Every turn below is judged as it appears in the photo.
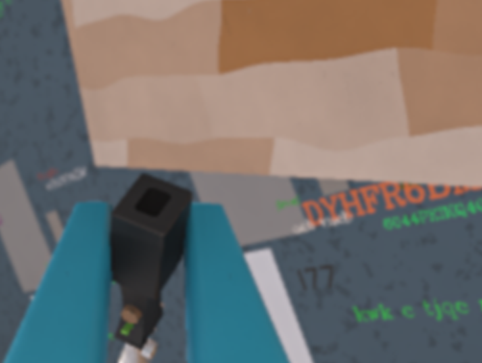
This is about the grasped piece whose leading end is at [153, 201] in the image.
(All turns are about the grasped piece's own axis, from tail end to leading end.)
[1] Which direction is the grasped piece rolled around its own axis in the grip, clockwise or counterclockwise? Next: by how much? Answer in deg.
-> Clockwise, 26°
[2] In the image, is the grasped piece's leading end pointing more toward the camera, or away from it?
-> Toward
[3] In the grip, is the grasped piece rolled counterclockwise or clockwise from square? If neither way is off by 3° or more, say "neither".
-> Clockwise
